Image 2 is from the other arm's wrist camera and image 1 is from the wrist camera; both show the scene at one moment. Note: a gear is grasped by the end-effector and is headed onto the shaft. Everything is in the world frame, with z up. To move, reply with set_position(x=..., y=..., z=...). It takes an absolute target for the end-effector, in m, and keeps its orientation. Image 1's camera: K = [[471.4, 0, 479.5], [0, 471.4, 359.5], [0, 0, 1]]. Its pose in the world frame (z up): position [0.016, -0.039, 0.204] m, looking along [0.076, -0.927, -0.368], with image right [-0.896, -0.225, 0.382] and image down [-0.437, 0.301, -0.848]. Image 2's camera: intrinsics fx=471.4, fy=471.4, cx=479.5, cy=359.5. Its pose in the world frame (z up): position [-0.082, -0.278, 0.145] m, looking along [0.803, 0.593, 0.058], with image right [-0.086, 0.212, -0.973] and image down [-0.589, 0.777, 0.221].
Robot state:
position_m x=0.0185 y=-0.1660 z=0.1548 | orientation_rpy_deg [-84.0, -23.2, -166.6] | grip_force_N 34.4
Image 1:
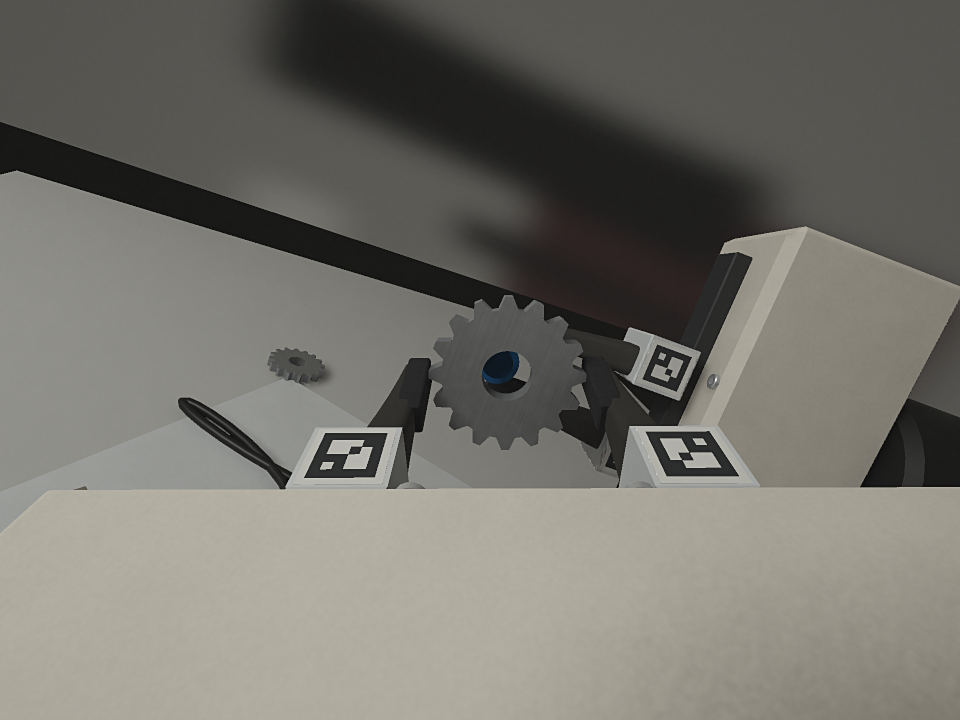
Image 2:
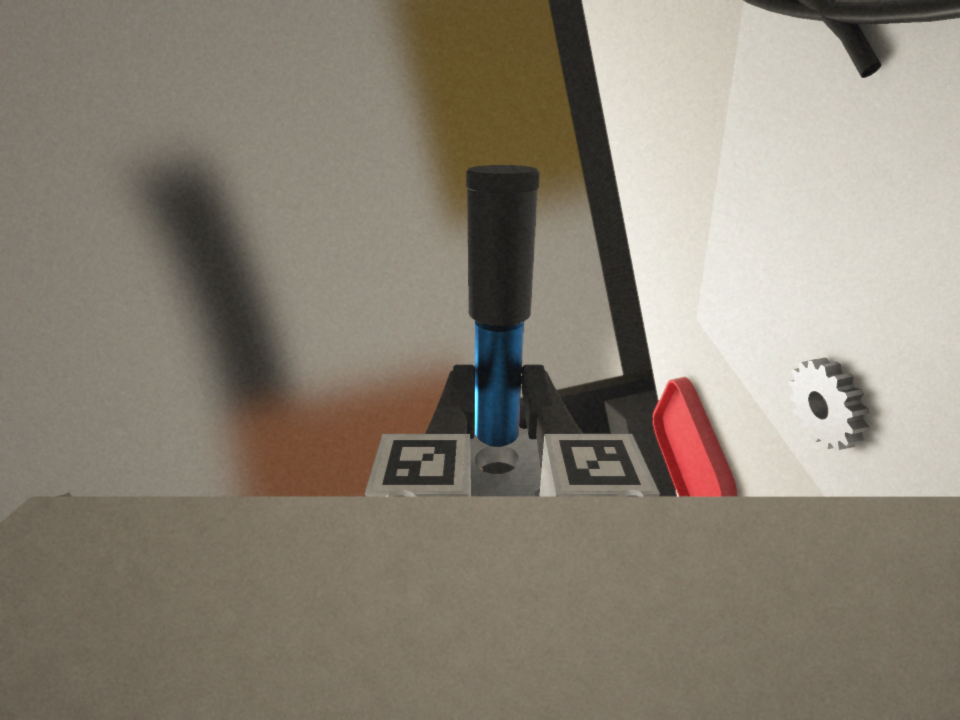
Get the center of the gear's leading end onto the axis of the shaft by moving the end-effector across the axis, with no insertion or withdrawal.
set_position(x=0.0210, y=-0.1656, z=0.1547)
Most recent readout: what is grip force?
34.4 N
